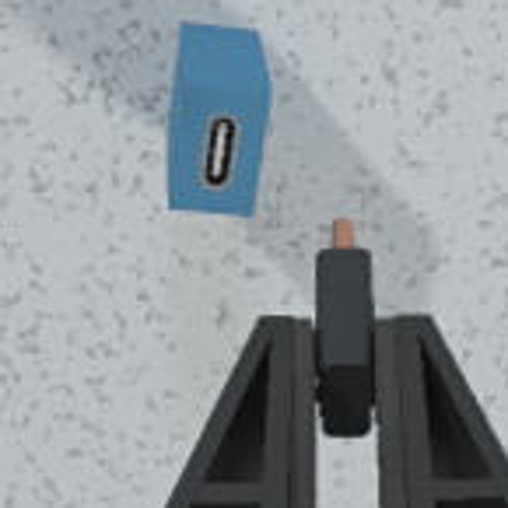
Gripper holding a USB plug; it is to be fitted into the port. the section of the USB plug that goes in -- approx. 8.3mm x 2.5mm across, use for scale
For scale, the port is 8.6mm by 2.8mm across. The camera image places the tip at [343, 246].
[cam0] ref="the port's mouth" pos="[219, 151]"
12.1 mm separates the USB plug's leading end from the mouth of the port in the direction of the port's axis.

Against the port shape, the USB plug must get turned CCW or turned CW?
CW
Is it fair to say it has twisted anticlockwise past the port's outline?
Yes
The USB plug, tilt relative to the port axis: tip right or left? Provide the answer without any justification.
right
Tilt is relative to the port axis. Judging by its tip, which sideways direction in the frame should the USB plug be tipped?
Left
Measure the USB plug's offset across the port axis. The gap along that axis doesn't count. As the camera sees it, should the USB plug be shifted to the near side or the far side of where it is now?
the near side
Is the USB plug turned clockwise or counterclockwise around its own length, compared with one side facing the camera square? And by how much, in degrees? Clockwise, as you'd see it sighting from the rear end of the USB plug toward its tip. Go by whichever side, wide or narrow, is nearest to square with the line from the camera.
0.0 degrees
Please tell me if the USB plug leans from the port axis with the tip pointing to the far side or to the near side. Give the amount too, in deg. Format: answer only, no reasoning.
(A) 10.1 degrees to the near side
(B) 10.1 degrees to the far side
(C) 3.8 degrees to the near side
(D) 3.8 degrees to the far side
A
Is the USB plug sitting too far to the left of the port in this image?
No
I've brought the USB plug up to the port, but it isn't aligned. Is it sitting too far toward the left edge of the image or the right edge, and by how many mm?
The right edge, 11.5 mm
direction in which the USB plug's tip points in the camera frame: [-0.01, -0.47, 0.88]
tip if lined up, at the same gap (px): [224, 193]
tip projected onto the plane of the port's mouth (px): [330, 201]
